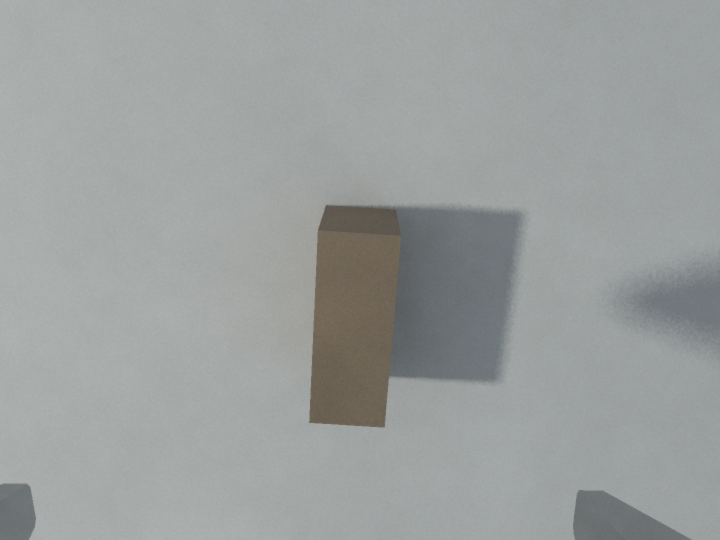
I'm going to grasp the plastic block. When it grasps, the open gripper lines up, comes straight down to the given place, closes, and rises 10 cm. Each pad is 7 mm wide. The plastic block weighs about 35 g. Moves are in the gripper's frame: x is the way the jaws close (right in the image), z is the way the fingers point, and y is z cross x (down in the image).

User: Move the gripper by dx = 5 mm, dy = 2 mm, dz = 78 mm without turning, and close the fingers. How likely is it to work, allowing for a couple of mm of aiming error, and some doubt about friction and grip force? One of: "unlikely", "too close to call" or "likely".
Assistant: too close to call

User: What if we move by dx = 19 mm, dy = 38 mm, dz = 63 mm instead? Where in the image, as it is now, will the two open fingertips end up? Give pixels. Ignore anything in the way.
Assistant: (241, 471) and (558, 474)

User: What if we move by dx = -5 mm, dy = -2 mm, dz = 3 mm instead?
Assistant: (9, 482) and (539, 488)

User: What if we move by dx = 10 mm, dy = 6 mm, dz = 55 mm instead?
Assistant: (193, 377) and (545, 380)

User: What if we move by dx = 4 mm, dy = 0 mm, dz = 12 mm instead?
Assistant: (91, 459) and (578, 464)

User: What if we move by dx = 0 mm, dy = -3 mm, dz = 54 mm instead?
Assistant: (147, 346) and (508, 349)
